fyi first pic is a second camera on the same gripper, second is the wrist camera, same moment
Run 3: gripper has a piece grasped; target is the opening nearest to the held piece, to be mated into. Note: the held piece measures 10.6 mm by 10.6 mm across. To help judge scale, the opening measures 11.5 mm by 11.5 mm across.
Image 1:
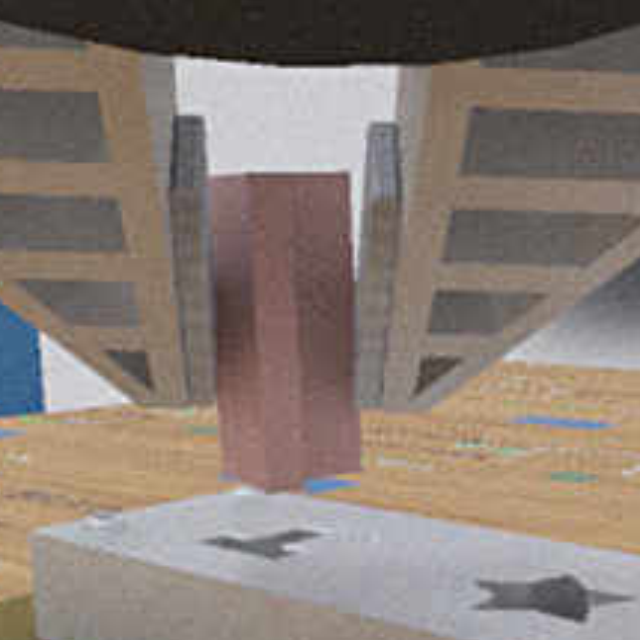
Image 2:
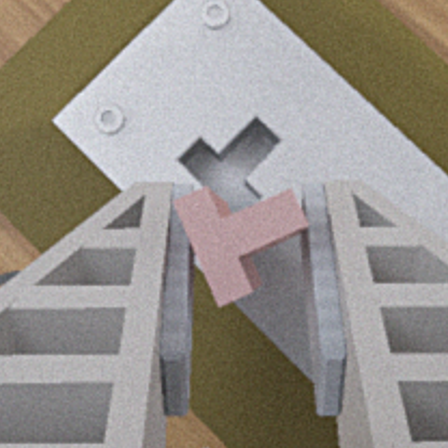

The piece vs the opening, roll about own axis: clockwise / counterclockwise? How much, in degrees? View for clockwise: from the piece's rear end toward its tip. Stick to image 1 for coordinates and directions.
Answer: clockwise, 22 deg

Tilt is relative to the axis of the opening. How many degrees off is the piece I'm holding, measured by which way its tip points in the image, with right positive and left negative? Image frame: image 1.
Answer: 2°

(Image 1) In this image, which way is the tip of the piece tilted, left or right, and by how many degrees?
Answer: Right, 2 degrees

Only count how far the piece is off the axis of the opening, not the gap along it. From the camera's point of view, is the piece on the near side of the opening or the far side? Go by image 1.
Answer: The near side.
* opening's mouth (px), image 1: [274, 538]
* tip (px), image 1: [300, 475]
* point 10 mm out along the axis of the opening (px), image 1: [272, 438]
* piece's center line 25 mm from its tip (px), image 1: [283, 179]
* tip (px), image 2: [258, 235]
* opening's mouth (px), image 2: [238, 158]
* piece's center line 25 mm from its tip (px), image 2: [248, 230]
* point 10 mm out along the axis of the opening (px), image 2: [236, 146]
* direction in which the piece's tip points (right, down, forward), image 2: [0.08, 0.14, 0.99]
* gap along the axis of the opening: 8.3 mm
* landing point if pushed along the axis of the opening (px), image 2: [258, 239]
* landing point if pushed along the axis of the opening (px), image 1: [301, 565]
